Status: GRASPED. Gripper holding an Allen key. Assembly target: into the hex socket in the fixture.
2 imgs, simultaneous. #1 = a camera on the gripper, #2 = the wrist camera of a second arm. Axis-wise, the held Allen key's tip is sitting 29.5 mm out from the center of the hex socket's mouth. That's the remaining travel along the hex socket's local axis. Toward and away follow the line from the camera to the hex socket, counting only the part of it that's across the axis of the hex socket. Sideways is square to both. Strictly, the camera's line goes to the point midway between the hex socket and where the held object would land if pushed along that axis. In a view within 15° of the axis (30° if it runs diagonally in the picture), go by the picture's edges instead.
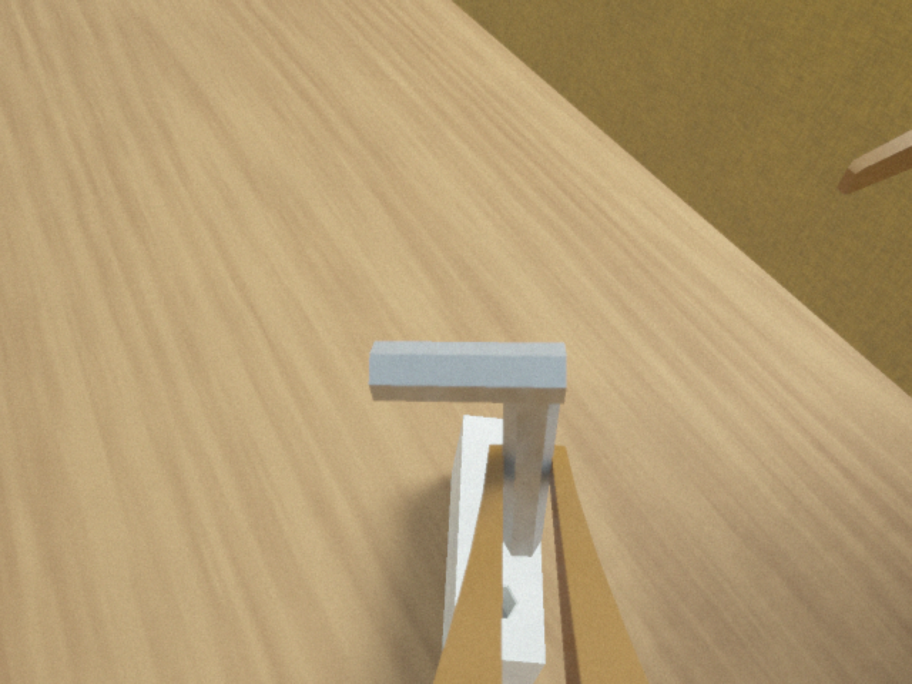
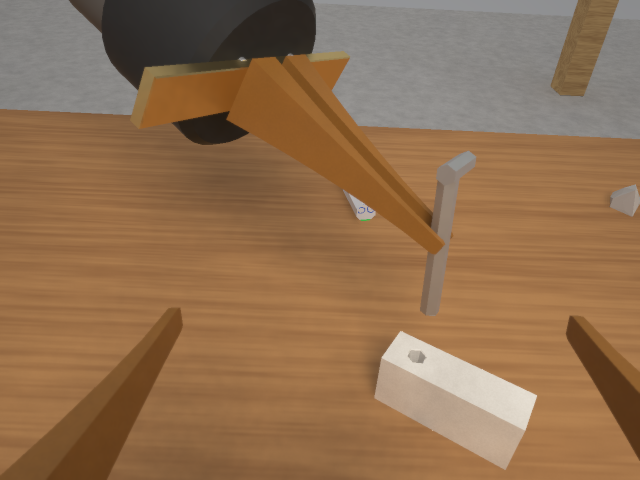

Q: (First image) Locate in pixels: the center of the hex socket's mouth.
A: x=498, y=601
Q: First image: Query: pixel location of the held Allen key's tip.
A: x=521, y=540
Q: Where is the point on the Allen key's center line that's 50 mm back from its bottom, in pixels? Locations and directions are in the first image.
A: x=530, y=420
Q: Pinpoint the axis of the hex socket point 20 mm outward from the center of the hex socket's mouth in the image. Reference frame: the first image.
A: x=512, y=563
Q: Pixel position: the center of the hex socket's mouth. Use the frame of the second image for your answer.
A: x=416, y=355
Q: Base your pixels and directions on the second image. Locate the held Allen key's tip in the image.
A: x=429, y=311
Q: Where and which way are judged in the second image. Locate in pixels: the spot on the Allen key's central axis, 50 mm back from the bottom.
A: x=444, y=204
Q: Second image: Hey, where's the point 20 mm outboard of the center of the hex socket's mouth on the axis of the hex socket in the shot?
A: x=424, y=326
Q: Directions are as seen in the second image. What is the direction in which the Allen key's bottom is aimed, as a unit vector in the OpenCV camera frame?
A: [-0.03, 0.91, 0.42]
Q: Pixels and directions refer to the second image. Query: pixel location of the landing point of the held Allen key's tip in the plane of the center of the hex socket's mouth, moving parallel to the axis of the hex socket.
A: x=418, y=356
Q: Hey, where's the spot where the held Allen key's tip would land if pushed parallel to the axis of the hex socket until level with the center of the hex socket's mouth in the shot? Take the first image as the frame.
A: x=498, y=598
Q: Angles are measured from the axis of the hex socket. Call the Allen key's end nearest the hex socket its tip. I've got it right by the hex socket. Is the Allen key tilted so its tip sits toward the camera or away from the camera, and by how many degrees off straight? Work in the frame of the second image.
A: Tip toward the camera, 10°
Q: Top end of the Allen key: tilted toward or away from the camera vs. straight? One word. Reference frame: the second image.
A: away
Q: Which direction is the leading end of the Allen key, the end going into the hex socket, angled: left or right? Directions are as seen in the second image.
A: right
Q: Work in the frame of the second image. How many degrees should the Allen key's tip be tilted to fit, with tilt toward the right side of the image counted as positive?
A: -4°
